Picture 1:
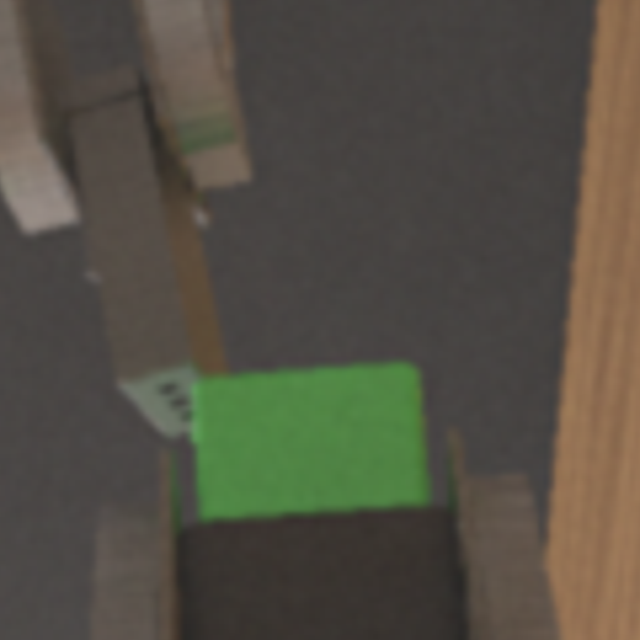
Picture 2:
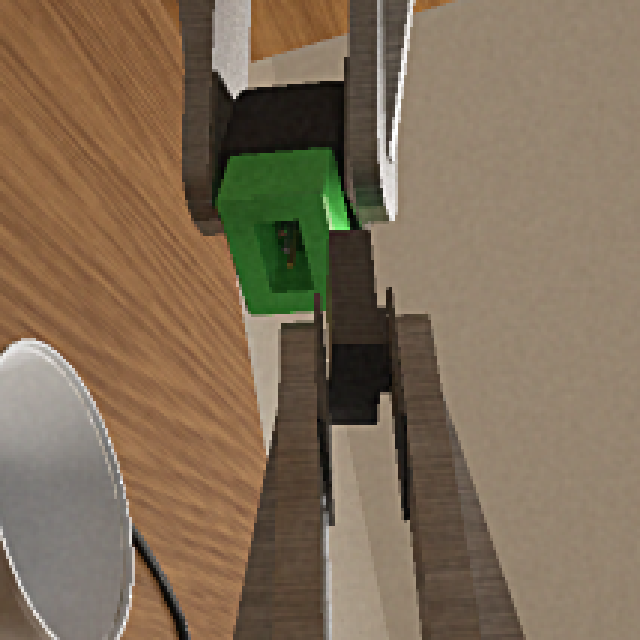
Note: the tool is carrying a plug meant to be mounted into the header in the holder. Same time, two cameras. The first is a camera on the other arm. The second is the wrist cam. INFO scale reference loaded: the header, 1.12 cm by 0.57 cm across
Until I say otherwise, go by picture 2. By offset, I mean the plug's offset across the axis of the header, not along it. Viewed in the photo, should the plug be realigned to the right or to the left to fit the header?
Left
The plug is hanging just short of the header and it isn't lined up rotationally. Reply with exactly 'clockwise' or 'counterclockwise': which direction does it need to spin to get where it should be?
counterclockwise
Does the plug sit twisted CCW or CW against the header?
It sits twisted 12° CW.
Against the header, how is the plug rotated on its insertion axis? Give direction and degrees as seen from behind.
Clockwise 12°
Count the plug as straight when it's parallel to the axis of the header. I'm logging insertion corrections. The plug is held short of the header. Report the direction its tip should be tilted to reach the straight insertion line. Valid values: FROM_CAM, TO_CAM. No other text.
TO_CAM
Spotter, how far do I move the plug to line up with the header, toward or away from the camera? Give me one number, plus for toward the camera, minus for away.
-2.7 mm
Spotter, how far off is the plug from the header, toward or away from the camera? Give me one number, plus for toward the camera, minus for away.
+2.7 mm
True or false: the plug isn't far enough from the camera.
True
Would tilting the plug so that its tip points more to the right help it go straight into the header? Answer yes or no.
yes
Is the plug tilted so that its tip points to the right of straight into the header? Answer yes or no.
no
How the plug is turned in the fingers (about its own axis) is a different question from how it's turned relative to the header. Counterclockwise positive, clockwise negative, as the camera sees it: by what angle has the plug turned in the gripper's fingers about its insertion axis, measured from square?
-6°
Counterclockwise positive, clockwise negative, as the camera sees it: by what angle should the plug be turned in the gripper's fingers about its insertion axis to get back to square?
6°
